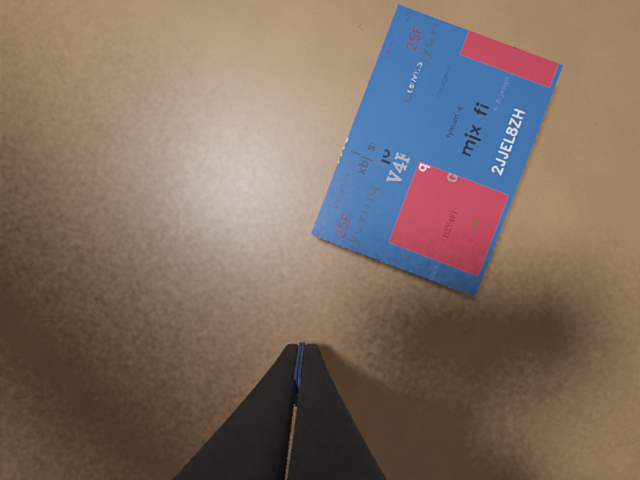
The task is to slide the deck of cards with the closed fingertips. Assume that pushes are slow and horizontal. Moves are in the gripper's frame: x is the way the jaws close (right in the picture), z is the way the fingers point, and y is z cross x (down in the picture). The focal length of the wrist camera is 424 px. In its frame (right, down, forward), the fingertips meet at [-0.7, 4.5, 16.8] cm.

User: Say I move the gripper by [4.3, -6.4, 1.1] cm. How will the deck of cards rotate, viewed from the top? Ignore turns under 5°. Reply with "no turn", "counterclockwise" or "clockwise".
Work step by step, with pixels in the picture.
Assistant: The push goes from [302, 354] to [408, 187].
In the picture, it goes mostly up.
The center of mass is at [430, 155]. Projected to the push's height, it's at [433, 152].
The push's line passes through the center of mass.
Pushing up, through the center of mass, slides it with almost no turn.
Answer: no turn

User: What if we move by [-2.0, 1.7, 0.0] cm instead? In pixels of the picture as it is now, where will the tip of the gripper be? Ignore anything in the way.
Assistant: [253, 393]
